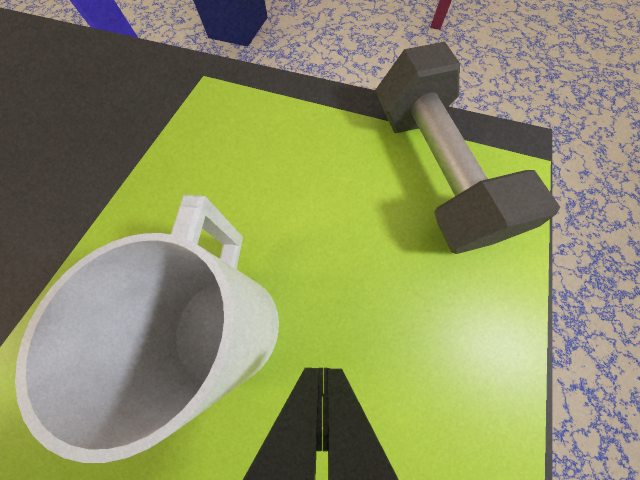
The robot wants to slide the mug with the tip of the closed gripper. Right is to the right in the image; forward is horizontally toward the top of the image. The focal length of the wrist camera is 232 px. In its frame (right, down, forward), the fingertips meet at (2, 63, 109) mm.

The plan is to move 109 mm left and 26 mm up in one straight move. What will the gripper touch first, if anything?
The mug

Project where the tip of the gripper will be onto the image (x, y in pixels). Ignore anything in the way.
(27, 387)
